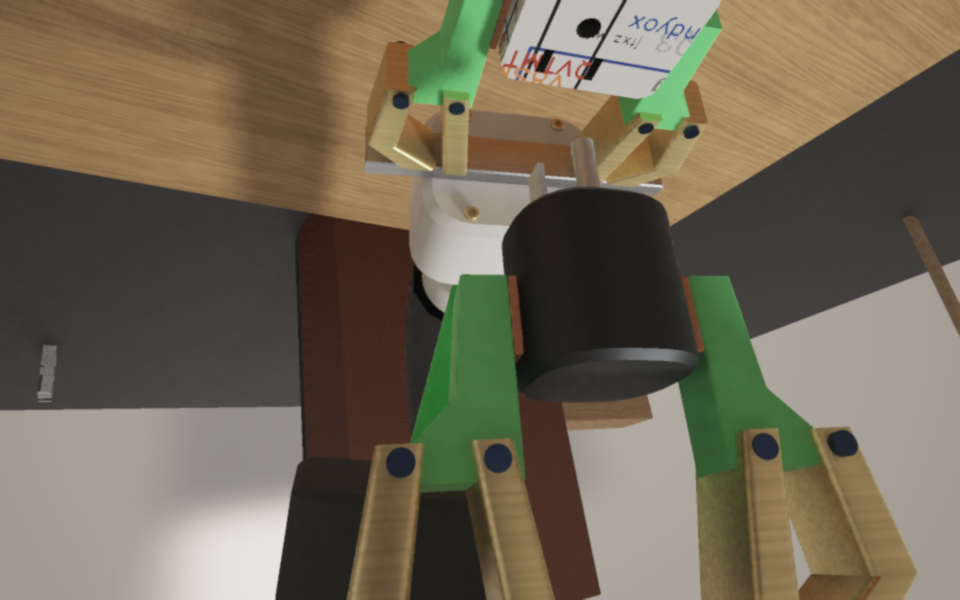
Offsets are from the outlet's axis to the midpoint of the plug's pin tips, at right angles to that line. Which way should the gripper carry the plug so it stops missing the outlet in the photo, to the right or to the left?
It should carry it to the right.

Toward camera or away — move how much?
3.0 mm toward the camera.

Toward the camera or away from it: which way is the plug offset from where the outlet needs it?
Away
